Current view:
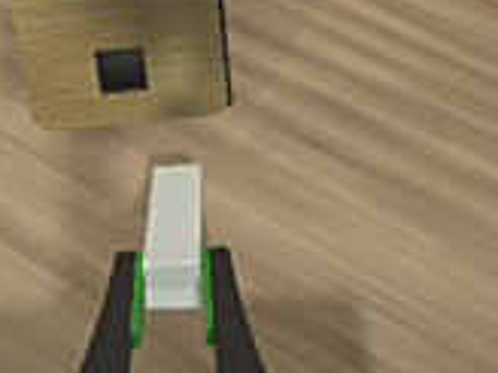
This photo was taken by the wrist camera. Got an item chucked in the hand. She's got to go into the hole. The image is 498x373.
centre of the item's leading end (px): [178, 184]
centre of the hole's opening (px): [121, 71]
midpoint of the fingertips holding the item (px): [173, 255]
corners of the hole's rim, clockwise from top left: [93, 51], [143, 46], [148, 91], [100, 95]
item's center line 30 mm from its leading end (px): [172, 277]
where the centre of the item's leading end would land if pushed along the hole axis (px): [178, 145]
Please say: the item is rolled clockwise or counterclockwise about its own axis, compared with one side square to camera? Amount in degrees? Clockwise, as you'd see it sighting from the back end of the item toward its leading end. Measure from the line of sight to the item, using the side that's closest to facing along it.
counterclockwise, 6°
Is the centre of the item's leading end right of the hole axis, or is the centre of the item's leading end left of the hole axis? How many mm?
right, 16.5 mm
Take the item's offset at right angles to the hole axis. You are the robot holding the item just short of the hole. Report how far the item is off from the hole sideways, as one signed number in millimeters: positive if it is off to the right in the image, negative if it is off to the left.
+16.5 mm
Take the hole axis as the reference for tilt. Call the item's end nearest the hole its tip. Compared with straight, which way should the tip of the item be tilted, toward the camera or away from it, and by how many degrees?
Away from the camera, 2°
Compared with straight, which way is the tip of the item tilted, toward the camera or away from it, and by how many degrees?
Toward the camera, 2°
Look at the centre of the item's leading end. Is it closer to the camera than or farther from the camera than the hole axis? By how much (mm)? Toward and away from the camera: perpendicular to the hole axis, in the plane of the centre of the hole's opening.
farther, 20.4 mm
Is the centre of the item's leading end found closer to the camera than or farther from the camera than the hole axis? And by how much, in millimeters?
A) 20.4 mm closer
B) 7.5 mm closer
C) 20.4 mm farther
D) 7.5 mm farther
C
